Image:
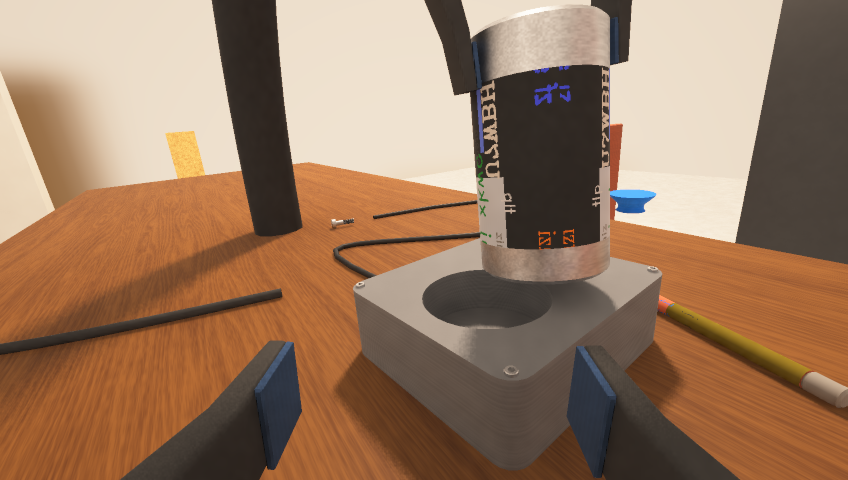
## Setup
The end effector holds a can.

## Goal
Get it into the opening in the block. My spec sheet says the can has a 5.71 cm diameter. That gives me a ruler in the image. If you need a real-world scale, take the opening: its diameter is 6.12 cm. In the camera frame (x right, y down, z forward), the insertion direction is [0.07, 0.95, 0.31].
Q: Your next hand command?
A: Tilt the can's upper end 2.9° right and 6.2° closer to the camera, pivoting on its leading end. Shift the can 27 mm left and 9 mm closer to the camera. Then push it straight in.

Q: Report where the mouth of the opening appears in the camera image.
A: (485, 294)

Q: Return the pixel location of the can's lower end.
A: (543, 266)

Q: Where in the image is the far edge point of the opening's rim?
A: (489, 269)

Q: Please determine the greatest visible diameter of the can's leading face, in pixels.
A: 118

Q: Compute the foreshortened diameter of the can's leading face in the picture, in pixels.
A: 32

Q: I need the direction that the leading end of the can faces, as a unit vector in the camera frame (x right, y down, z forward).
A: [0.10, 0.98, 0.20]

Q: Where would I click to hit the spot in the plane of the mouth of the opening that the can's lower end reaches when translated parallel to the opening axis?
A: (542, 288)

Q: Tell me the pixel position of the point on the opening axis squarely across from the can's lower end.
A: (484, 272)

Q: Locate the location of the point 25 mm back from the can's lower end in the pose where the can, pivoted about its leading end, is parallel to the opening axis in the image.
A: (544, 215)
